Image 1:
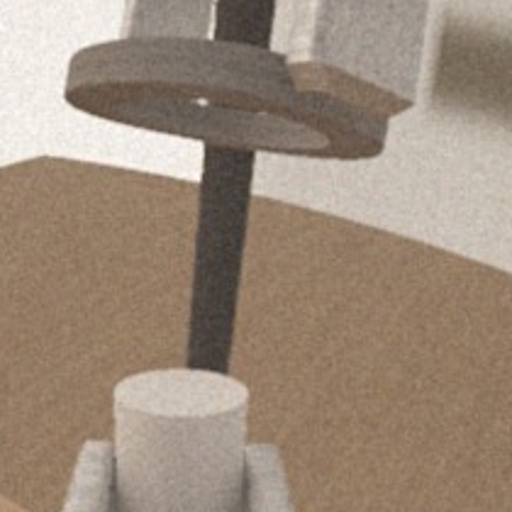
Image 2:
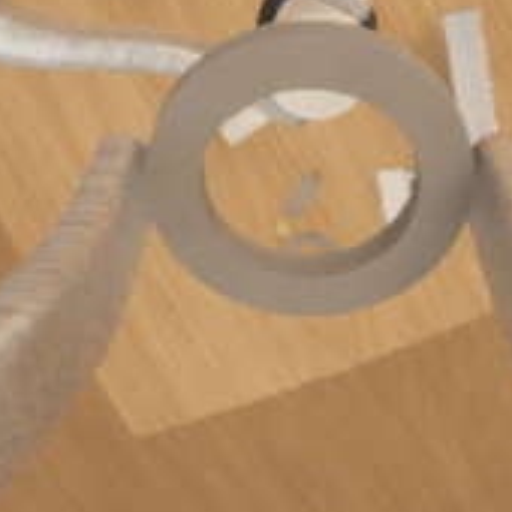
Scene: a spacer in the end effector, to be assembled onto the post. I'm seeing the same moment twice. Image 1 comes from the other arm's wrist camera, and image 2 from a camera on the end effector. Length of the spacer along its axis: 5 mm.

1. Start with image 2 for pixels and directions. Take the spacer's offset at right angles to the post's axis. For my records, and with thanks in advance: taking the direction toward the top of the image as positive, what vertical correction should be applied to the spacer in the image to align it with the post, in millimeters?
+4.5 mm

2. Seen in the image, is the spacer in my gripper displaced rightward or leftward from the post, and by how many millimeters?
Leftward, 0.8 mm

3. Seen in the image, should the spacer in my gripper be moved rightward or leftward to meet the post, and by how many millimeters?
Rightward, 0.8 mm

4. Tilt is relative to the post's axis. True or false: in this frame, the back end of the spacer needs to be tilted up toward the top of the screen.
True

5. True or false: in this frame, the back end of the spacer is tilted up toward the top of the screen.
False
